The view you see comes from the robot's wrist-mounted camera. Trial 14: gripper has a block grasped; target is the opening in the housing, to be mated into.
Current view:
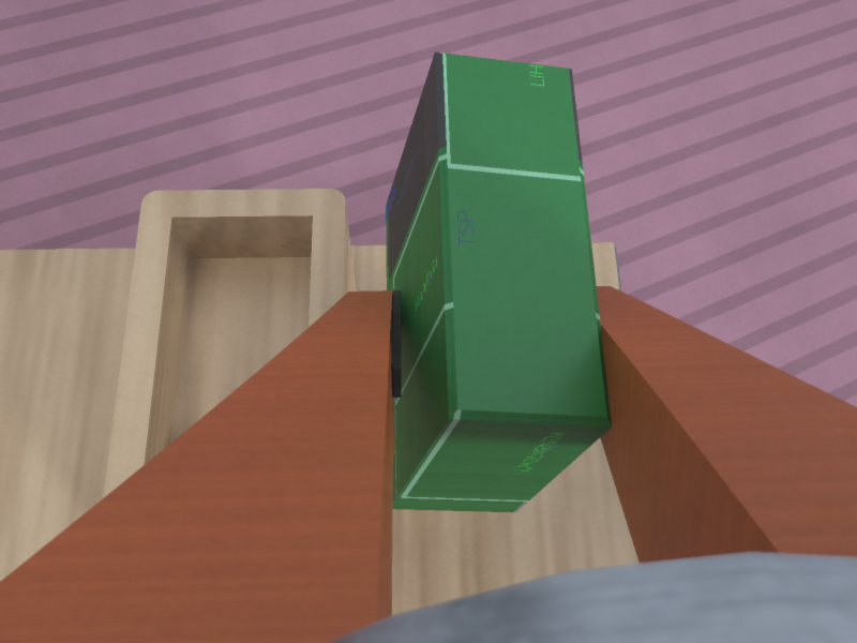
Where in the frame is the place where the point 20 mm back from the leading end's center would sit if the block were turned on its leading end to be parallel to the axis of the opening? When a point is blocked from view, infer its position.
[449, 295]
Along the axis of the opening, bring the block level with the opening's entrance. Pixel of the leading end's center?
[444, 372]
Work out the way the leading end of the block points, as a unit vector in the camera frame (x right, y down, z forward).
[-0.21, 0.43, 0.88]
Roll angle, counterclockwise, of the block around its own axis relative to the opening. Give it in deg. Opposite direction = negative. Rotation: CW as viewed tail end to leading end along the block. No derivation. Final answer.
+1
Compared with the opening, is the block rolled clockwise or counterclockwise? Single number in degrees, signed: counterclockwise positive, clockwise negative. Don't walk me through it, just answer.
+1
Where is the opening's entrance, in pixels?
[231, 363]
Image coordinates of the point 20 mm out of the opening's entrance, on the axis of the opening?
[209, 311]
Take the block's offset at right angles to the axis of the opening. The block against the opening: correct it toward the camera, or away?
away
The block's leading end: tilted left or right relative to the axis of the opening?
left
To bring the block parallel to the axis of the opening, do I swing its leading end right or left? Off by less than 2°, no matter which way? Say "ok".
right
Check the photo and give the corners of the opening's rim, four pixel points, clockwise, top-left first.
[171, 217], [312, 215], [300, 533], [135, 536]
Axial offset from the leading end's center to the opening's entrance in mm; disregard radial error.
8.5 mm
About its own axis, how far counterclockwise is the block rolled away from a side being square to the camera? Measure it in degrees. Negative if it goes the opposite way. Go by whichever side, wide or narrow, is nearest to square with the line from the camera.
+29
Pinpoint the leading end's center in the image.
[445, 351]
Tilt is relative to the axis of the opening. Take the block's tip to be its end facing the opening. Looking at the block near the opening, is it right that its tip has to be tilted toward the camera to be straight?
Yes
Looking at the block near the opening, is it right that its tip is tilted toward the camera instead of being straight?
No
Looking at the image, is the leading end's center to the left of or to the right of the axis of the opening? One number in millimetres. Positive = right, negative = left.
+35.9
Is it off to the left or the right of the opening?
right
